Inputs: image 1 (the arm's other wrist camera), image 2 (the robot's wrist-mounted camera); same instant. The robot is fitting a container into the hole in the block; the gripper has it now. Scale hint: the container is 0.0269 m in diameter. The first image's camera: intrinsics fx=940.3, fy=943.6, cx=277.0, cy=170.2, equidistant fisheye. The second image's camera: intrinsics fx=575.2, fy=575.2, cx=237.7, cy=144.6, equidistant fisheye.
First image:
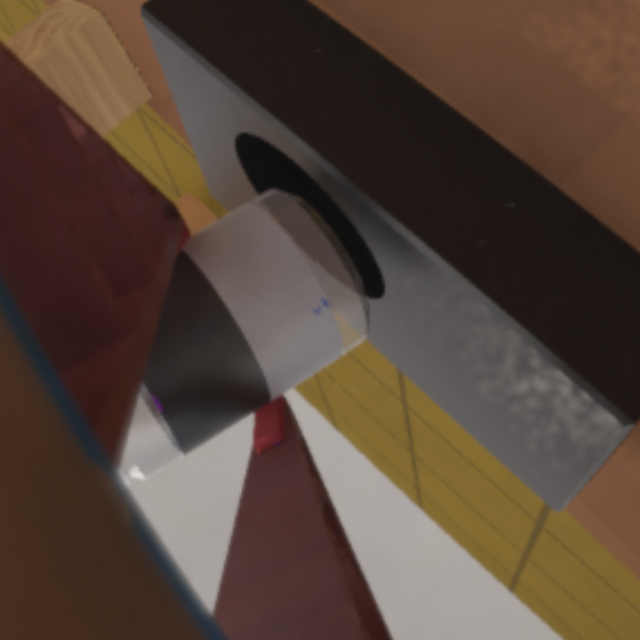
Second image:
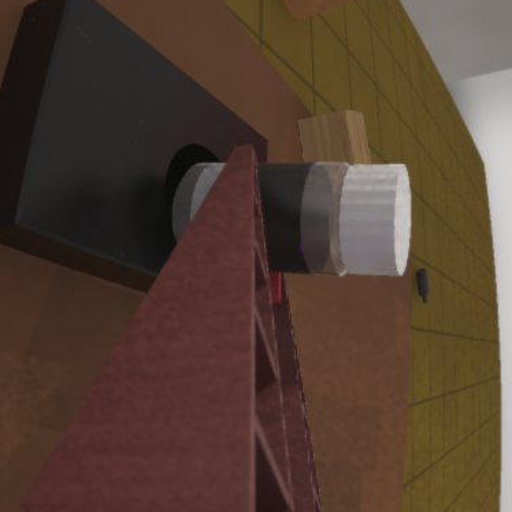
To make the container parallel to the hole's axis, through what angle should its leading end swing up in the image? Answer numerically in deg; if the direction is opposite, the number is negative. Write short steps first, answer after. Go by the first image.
Leading end at (325, 260)
30 mm back along its center line: (155, 363)
If it were straight, that would be at (177, 393)
The difference has a component of 36.7 px up in the image
At about 6.87 px/mm, that's 36.7 / 6.87 = 5.3 mm
Its back end leans asin(5.3 / 30) = 10° that way, so its leading end points down in the image
Answer: 10

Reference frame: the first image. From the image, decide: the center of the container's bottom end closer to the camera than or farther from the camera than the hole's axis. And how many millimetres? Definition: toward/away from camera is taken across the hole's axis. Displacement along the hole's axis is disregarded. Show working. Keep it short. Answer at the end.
The first image: leading end at (325, 260), hole at (307, 218)
The second image: leading end at (194, 214), hole at (203, 205)
Let g be the gap along the axis, d the offset away from the first image's camera, and s the offset downward in the first image
s ≈ 6.8 mm
In the first image it looks 2.3 mm out along the axis: 0.97 g + 0.25 d - 0.01 s = 2.3
In the second image it looks 2.1 mm across the axis (down is positive): -0.69 d - 0.72 s = 2.1
Solving: g = 5.1 mm, d = -10.1 mm
Answer: 10.1 mm closer

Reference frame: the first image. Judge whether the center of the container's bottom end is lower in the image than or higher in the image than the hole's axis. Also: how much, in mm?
6.8 mm lower
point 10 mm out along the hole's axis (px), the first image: (263, 258)
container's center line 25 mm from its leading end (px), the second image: (284, 217)
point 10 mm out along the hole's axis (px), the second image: (232, 200)
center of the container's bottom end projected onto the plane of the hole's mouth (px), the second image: (179, 216)
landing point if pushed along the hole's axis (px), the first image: (348, 238)

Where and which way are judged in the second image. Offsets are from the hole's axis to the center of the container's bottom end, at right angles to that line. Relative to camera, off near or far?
Near

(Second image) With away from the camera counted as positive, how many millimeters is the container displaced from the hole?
-11.9 mm
